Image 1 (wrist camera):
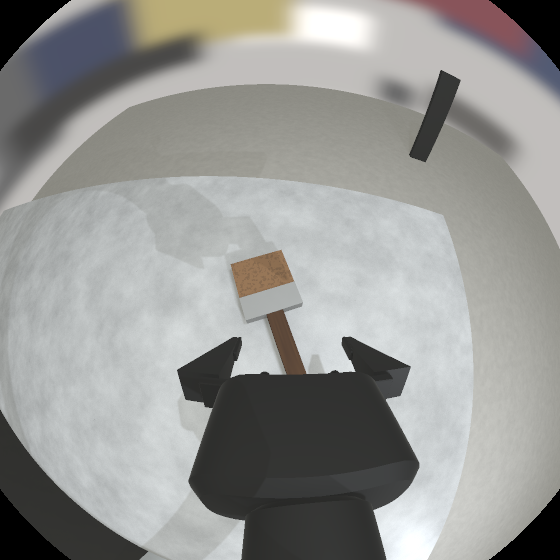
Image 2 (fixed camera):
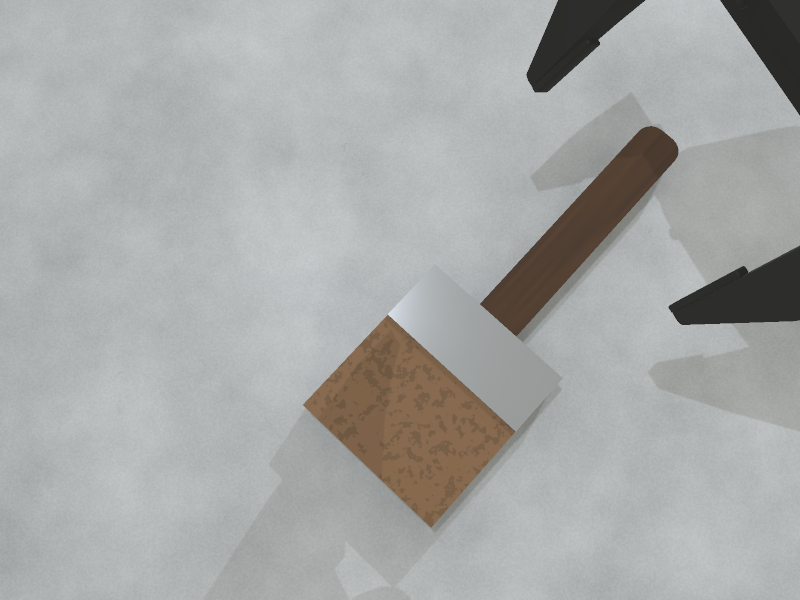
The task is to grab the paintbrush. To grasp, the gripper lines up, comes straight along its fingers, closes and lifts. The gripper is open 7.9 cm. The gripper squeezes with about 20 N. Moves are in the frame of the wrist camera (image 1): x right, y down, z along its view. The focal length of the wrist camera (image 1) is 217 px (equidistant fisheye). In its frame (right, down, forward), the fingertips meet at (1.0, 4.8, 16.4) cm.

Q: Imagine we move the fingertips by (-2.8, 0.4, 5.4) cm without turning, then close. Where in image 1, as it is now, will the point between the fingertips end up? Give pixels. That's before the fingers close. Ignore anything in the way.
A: (262, 330)

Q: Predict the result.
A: It's held firmly, and lifts cleanly.
